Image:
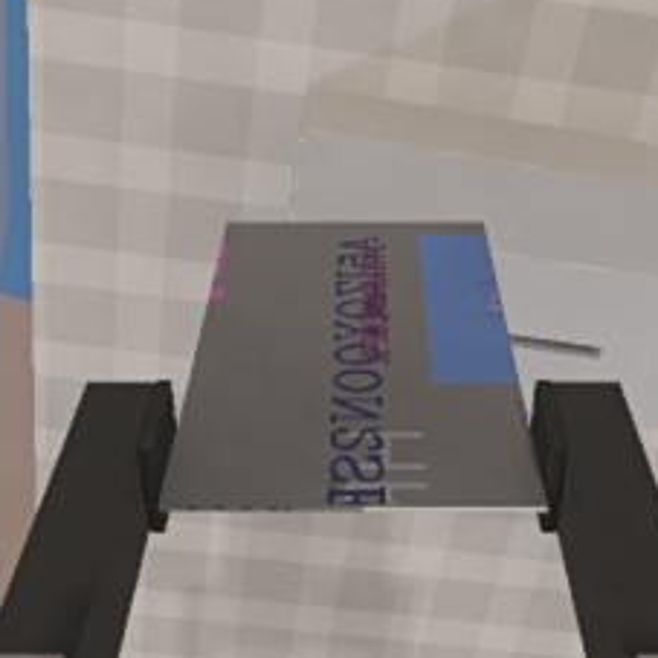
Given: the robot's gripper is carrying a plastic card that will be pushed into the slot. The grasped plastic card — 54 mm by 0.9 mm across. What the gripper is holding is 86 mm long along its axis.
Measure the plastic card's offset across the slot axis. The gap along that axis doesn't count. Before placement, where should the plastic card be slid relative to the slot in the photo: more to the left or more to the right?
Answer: It should be slid more to the right.
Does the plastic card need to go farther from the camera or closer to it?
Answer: Farther from the camera, by 32.3 mm.
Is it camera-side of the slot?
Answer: Yes.
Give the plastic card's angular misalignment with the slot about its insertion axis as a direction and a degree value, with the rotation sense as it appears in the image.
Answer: anticlockwise 10 deg
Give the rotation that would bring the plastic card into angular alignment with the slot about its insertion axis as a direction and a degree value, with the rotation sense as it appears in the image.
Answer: clockwise 10 deg
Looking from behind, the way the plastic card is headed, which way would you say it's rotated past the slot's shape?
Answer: Counterclockwise.
